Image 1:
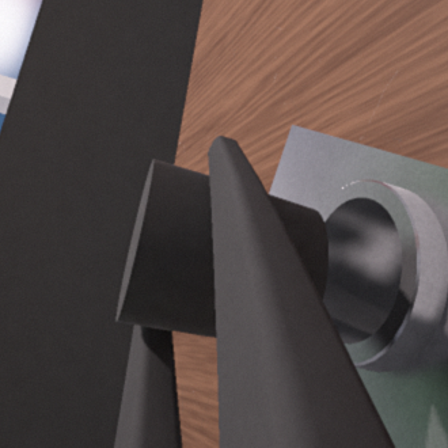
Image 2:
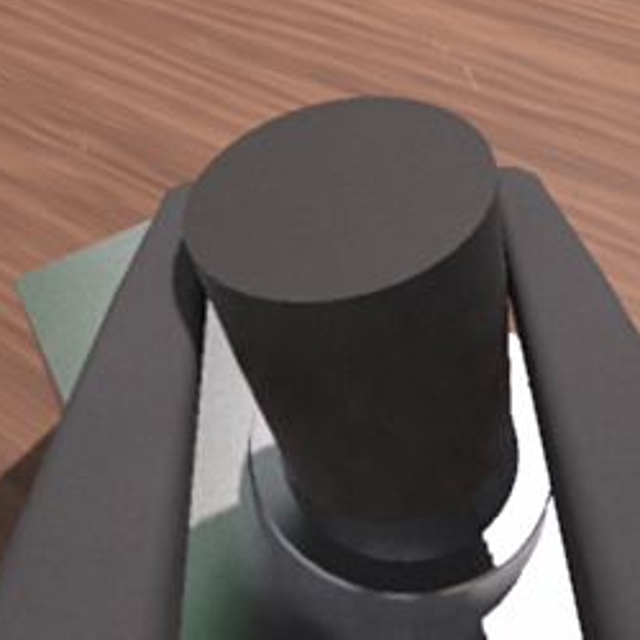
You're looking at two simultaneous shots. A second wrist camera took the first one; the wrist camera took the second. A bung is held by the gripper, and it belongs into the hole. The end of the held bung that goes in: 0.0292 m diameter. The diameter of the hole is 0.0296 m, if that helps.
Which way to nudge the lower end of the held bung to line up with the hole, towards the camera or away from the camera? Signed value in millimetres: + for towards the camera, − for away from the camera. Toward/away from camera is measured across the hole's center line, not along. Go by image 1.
-3.0
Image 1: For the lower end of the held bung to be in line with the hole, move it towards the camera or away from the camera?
Away
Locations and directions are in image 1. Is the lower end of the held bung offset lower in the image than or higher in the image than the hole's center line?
Lower
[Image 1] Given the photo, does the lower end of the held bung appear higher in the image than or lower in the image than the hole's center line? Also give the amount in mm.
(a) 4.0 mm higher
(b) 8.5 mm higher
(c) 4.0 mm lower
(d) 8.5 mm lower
c
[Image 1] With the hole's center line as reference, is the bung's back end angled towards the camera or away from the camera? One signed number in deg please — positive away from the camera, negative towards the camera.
12
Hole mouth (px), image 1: [350, 267]
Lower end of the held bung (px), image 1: [300, 275]
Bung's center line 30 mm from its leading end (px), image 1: [149, 240]
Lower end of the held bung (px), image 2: [394, 416]
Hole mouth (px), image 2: [398, 439]
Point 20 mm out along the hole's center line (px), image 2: [398, 338]
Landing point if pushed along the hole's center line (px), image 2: [395, 478]
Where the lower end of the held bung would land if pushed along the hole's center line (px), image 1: [356, 289]
